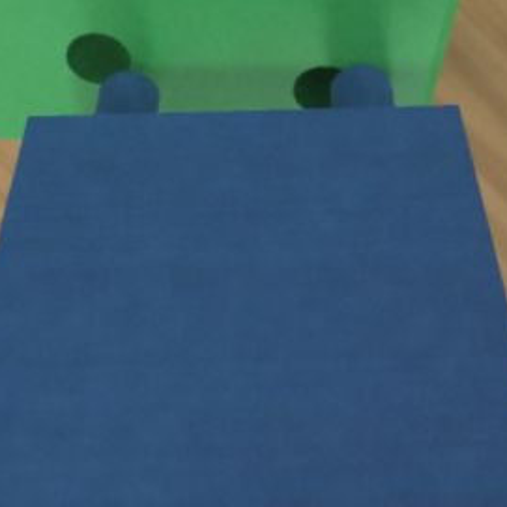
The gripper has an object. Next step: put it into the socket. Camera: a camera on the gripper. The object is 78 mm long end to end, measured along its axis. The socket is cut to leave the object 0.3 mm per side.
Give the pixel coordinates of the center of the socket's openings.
(212, 75)
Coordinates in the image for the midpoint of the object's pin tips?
(245, 89)
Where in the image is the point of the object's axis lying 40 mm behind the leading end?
(245, 385)
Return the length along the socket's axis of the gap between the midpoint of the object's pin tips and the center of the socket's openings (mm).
1.4 mm
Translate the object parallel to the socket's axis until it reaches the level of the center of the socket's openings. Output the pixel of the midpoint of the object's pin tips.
(245, 81)
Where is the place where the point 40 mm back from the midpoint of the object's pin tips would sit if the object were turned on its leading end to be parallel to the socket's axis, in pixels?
(212, 397)
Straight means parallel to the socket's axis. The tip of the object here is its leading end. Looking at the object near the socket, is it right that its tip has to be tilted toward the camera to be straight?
Yes
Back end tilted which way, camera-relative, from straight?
Toward the camera.
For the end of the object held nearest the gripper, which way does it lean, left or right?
right
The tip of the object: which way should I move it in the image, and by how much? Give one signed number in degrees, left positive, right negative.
-4°
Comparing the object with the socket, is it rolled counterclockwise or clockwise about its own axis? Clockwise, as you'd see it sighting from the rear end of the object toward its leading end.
Counterclockwise
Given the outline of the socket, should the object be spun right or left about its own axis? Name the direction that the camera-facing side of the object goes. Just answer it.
Right
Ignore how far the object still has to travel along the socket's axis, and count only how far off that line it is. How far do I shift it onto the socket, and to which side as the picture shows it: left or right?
4.1 mm to the left
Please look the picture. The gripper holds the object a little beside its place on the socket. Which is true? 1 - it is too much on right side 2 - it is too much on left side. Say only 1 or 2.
1
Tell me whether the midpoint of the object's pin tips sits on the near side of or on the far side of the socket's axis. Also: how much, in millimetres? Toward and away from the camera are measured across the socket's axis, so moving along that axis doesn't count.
Far side, 0.3 mm
